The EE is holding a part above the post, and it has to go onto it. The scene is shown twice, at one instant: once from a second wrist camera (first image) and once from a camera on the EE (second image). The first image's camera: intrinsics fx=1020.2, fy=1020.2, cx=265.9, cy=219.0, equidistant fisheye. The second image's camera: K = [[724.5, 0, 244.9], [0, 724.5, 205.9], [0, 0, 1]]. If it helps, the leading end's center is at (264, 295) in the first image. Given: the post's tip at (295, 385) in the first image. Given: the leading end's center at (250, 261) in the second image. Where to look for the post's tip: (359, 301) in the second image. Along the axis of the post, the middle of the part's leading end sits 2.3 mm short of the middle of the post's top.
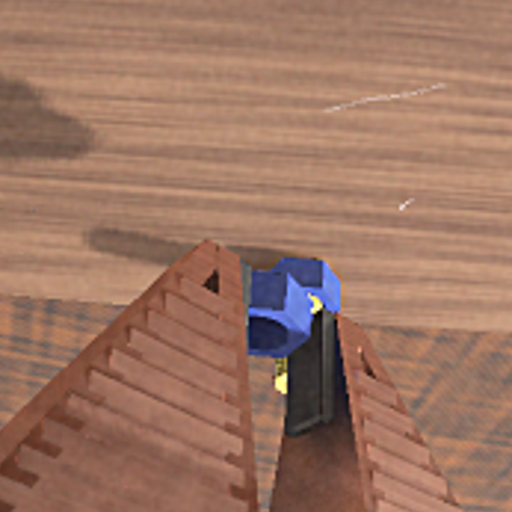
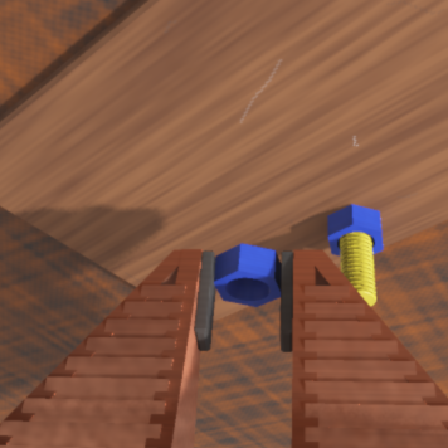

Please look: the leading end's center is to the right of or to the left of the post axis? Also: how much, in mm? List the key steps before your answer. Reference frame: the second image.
Leading end at (250, 261), post at (359, 301)
Gap along the axis ≈ 2.3 mm
Pushed straight on, it lands at (250, 249)
Its miss has a component of 108.0 px left
Scale that way ≈ 6.04 px/mm
Offset = 108.0 / 6.04 = 17.9 mm
Final answer: left, 17.9 mm

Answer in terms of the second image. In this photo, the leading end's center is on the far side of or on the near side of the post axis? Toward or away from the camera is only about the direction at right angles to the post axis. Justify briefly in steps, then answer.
The second image: leading end at (250, 261), post at (359, 301)
The first image: leading end at (264, 295), post at (295, 385)
Let g be the gap along the axis, d the offset away from the second image's camera, and s the offset to the right in the second image
s ≈ -17.9 mm
In the second image it looks -6.8 mm out along the axis: 0.84 g + 0.54 d + 0.04 s = -6.8
In the first image it looks -4.0 mm across the axis (right is positive): -0.65 d + 0.76 s = -4.0
Solving: g = 2.3 mm, d = -14.8 mm
Final answer: near side

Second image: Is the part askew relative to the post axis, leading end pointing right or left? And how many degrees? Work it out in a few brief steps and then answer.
Leading end at (250, 261)
10 mm back along its center line: (245, 318)
If it were straight, that would be at (246, 316)
The difference has a component of 1.7 px left
At about 6.7 px/mm, that's 1.7 / 6.7 = 0.3 mm
Its tail end leans asin(0.3 / 10) = 2° that way, so its leading end points right
Final answer: right, 2°

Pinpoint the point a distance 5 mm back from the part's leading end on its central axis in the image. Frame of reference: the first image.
(259, 332)

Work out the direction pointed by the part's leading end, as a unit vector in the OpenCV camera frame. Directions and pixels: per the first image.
[0.12, -0.77, 0.63]

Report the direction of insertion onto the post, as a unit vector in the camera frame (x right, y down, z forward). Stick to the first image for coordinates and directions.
[0.06, -0.76, 0.65]

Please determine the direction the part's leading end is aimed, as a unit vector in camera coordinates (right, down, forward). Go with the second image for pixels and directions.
[0.07, -0.80, 0.60]

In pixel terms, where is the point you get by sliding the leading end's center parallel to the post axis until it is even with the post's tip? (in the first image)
(265, 278)

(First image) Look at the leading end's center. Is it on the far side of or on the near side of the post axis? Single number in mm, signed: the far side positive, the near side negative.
-22.7

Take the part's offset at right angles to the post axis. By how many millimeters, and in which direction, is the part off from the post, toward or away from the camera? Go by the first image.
22.7 mm toward the camera

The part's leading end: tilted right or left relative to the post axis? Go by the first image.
right

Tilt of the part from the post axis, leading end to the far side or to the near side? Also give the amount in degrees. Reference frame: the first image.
near side, 2°
